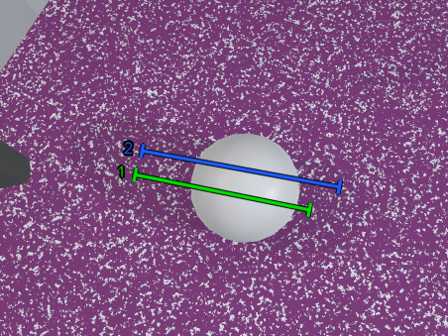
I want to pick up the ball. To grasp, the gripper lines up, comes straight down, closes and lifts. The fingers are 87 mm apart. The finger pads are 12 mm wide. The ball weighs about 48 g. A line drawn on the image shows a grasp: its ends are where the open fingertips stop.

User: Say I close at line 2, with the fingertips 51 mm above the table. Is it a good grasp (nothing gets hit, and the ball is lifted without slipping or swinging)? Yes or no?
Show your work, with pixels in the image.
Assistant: Open fingertips: (142, 150) and (339, 186)
Way in: clear.
The fingers overlap it by 2 mm from their tips.
They meet a corner or a slope.
That's too steep for friction to hold.
Answer: No
